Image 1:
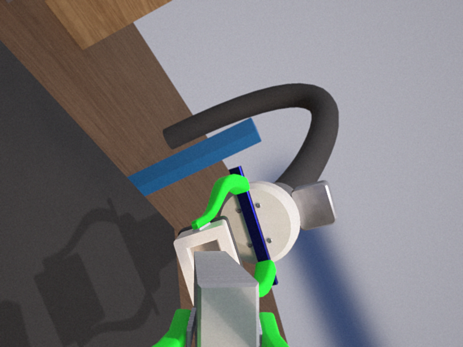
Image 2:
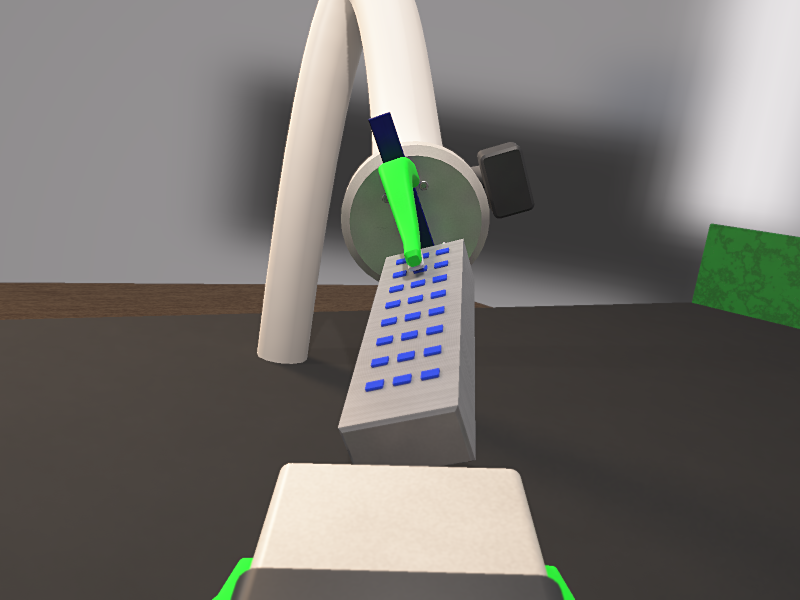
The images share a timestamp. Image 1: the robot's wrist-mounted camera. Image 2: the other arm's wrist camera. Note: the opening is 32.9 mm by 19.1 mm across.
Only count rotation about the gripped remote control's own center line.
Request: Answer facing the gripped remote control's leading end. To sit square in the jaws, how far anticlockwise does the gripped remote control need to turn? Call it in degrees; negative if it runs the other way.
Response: +3
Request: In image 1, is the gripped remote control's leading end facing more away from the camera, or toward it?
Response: away
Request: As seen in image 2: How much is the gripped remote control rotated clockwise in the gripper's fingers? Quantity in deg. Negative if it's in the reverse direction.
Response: +3
